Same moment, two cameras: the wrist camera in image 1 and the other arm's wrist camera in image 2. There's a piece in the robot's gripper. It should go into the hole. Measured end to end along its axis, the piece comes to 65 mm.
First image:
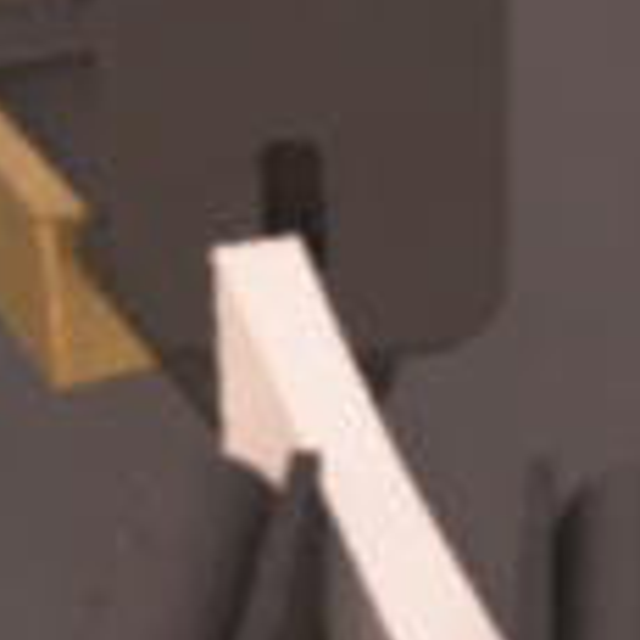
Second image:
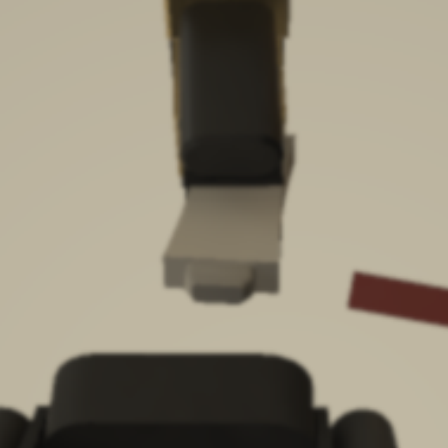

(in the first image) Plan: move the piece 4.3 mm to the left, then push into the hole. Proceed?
Not yet. That move goes the wrong way. Swing the piece's rear end 13.9° to the left and 3.6° toward the viewer, pivoting on its leading end. Shift the piece 4.3 mm to the right. Then push it straight in.
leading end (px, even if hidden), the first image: (242, 321)
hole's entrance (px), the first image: (293, 208)
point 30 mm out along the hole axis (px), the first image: (293, 358)
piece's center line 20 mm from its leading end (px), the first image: (300, 449)
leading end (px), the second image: (217, 294)
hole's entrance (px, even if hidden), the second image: (217, 411)
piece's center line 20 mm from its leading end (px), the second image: (228, 242)
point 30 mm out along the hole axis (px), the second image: (221, 288)
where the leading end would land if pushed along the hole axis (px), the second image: (213, 395)
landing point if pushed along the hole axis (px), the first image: (246, 204)

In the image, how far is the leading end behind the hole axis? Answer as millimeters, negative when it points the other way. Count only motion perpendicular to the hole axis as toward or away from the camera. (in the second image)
-4.2
